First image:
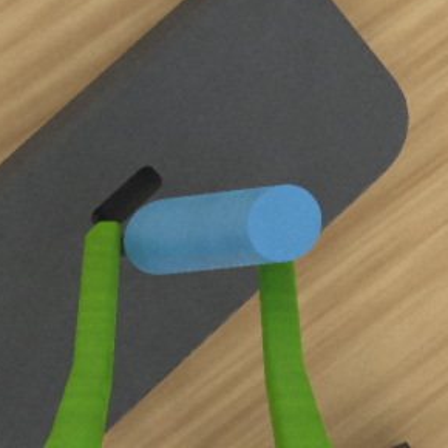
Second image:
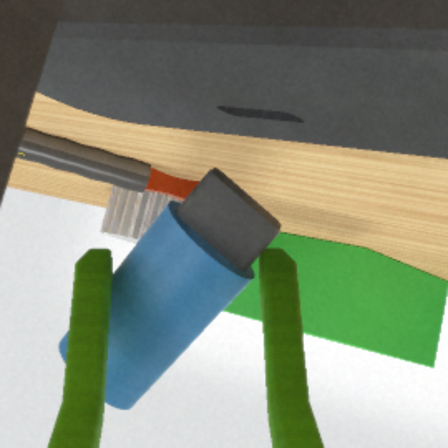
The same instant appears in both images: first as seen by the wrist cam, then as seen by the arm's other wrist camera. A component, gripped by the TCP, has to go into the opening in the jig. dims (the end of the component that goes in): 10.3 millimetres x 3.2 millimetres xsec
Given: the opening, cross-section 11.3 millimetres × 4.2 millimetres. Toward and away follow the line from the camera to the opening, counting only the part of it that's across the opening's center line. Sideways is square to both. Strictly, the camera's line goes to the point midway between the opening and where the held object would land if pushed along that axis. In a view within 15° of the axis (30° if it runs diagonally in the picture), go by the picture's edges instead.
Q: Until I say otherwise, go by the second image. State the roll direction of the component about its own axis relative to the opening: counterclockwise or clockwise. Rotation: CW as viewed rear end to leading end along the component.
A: clockwise

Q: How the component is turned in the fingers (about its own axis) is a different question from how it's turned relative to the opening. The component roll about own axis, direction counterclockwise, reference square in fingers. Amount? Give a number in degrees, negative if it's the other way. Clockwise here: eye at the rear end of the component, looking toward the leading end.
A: 15

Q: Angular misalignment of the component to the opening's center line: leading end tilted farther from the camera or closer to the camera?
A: closer

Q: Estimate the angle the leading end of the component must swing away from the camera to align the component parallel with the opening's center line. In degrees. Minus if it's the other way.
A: 24

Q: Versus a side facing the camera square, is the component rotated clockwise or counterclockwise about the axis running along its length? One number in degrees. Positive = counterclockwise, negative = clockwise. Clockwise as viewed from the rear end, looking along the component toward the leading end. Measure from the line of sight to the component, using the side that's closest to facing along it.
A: -2

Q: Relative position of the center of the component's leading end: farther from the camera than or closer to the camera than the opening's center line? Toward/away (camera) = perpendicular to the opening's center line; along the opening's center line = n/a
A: closer
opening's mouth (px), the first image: (126, 199)
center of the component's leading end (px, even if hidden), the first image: (135, 239)
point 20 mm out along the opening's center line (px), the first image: (159, 262)
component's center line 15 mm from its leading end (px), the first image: (209, 231)
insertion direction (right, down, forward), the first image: [-0.25, -0.17, 0.95]
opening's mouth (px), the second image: (259, 114)
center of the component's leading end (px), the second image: (246, 198)
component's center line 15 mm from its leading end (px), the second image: (163, 294)
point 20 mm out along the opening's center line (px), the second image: (217, 288)
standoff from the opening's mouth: 9.8 mm
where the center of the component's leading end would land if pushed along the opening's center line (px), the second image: (267, 113)
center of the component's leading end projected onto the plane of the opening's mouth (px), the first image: (121, 210)
